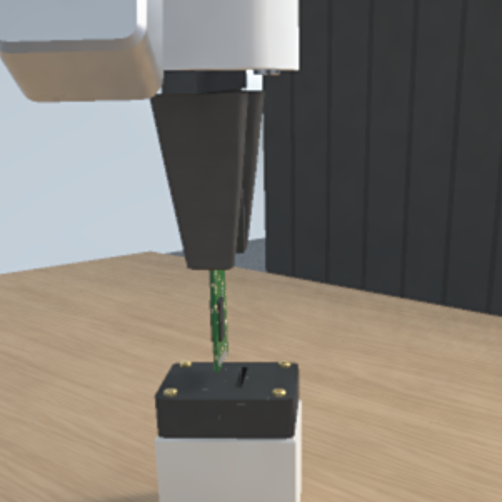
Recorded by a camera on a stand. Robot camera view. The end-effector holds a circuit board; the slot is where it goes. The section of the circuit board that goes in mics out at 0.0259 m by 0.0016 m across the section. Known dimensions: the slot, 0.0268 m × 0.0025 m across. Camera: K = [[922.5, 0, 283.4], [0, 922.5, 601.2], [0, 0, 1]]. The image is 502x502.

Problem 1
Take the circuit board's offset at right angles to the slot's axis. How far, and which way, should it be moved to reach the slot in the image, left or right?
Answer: 7 mm right
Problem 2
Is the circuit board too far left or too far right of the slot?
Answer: left
